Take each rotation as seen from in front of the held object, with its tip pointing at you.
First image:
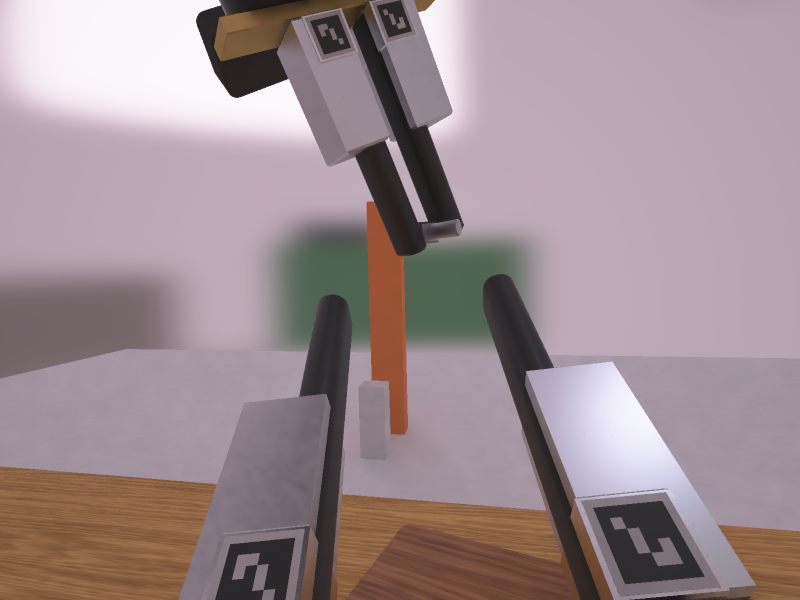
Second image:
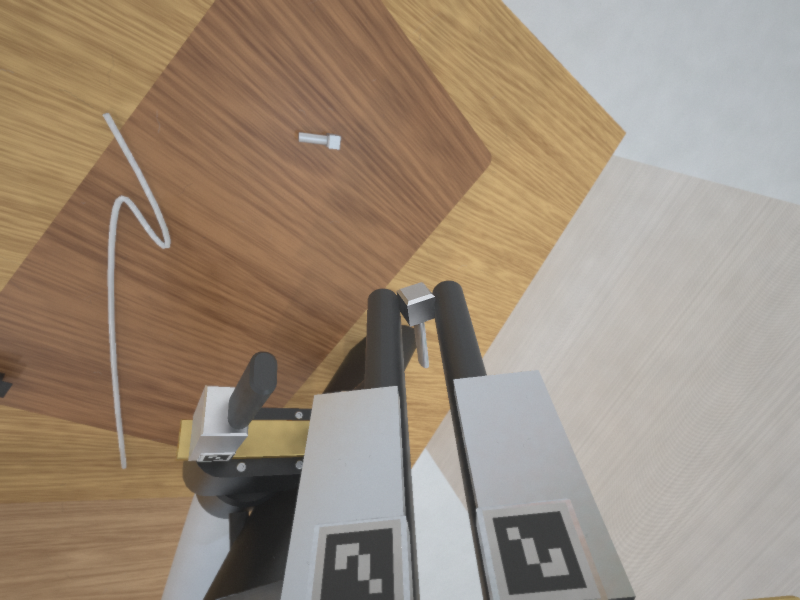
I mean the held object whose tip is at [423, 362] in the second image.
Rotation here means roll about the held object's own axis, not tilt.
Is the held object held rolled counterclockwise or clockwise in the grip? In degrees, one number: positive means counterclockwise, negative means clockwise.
-19
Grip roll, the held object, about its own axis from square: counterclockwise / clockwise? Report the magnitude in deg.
Clockwise, 19°
